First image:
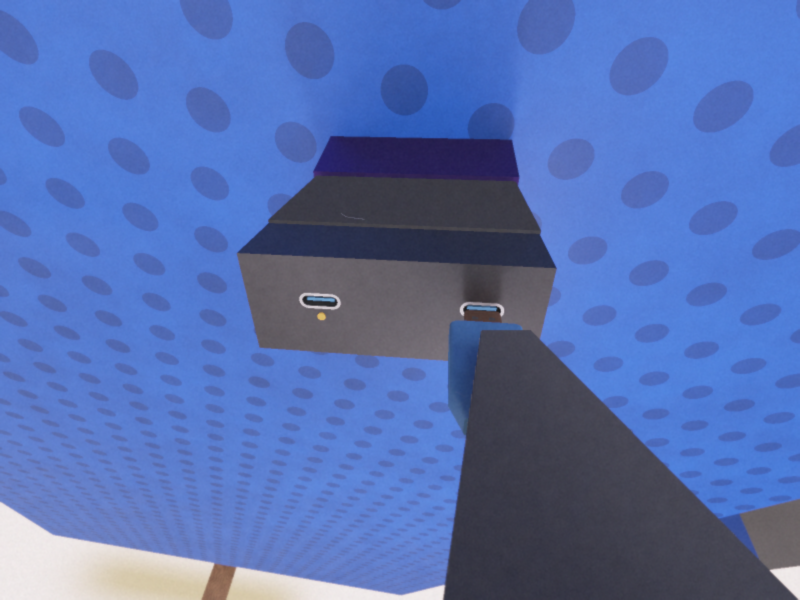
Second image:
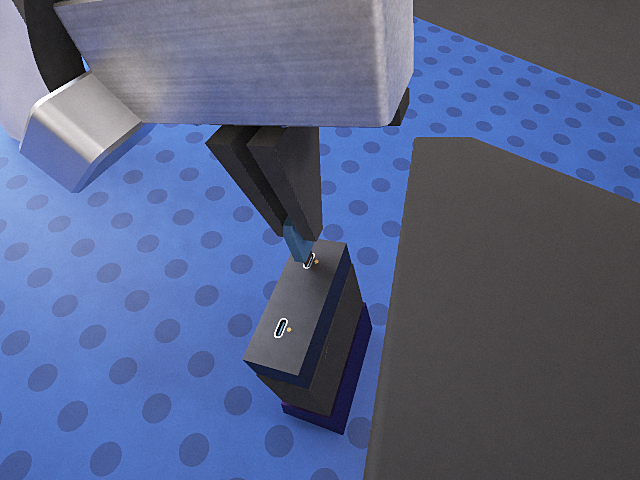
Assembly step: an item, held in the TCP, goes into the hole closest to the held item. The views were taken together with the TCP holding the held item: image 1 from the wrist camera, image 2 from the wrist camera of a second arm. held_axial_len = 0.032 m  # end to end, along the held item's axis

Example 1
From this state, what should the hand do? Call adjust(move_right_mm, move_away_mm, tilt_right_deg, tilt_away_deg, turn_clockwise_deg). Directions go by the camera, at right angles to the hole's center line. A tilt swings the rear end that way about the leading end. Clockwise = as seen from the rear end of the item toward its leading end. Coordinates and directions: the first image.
adjust(0.1, 0.0, 0, 0, 0)

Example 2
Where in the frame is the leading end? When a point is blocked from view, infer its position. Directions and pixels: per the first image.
[482, 314]

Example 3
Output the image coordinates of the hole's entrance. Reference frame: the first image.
[481, 310]

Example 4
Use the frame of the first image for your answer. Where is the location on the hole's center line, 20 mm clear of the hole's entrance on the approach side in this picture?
[489, 369]

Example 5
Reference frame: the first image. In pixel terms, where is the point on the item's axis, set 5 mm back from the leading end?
[483, 327]

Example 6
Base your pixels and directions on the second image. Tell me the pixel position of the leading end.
[308, 258]

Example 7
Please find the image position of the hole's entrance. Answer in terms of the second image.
[309, 260]

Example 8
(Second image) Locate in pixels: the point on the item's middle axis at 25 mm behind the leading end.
[295, 227]

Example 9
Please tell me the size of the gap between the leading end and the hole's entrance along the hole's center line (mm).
1.7 mm

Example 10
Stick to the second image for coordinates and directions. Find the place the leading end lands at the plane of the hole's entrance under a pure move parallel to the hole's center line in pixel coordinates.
[309, 260]

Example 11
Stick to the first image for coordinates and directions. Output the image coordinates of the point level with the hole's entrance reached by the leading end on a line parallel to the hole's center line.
[481, 310]

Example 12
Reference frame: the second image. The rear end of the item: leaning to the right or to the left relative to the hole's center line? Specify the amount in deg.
0°

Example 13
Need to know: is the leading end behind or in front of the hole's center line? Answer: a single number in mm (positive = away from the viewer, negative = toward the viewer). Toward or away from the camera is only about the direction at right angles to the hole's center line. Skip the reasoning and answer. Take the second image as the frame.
-0.1
